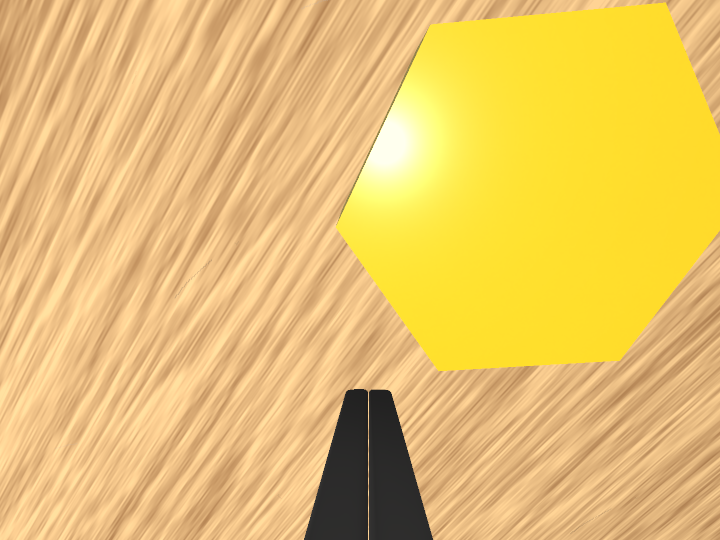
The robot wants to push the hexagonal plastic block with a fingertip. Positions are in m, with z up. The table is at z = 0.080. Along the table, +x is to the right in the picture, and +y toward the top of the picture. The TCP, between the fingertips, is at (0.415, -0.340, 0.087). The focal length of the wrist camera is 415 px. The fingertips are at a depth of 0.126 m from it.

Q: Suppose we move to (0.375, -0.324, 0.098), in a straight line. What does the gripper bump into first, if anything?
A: Nothing
